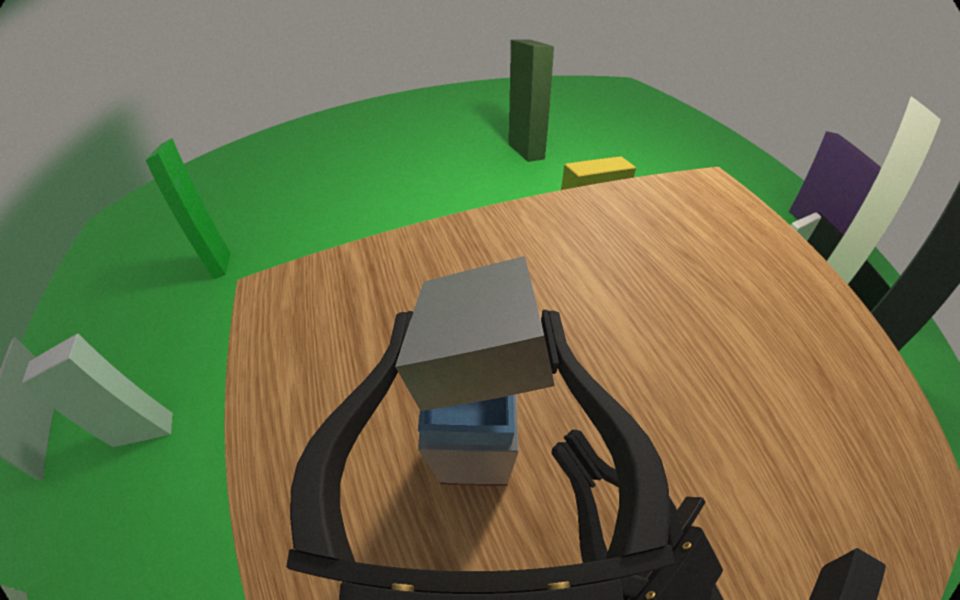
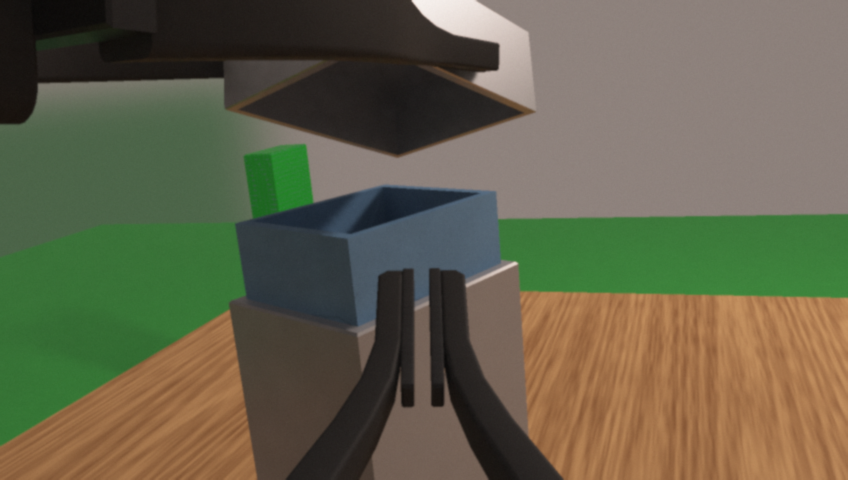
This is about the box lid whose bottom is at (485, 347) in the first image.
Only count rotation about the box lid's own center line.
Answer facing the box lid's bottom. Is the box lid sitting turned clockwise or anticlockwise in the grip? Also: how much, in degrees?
anticlockwise, 2°
